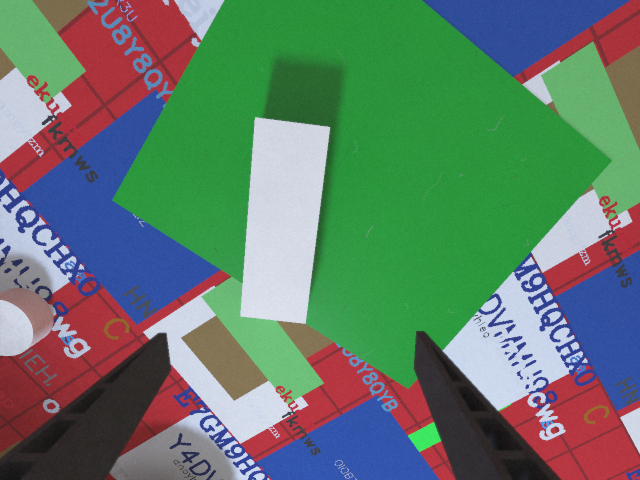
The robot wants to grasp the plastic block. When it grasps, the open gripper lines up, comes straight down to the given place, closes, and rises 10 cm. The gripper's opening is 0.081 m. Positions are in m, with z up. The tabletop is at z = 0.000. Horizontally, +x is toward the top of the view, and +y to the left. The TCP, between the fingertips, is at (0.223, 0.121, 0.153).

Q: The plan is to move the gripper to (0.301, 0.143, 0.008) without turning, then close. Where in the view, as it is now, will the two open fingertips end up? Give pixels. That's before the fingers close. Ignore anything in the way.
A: (212, 125) and (335, 124)

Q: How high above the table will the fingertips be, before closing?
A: 0.008 m

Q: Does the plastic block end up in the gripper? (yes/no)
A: yes

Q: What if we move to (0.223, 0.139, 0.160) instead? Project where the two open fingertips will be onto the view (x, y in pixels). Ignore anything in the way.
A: (104, 365) and (365, 363)

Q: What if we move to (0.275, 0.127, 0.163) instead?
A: (112, 201) and (418, 199)
